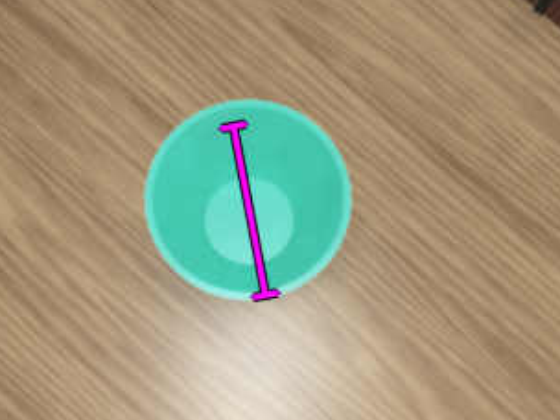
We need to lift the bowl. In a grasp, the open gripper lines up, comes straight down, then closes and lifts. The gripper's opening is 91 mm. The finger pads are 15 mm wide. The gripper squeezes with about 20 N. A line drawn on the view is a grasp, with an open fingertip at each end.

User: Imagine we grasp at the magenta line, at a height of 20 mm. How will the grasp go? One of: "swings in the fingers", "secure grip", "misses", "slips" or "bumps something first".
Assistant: bumps something first
